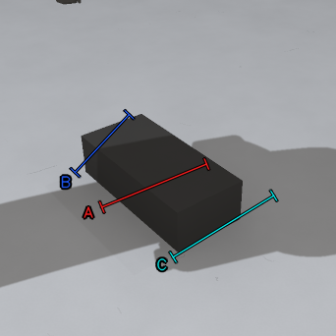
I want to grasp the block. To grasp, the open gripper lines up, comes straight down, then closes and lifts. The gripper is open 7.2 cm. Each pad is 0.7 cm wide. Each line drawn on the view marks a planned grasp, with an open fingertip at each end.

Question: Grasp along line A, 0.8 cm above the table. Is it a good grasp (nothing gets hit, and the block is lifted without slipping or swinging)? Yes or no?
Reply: Yes
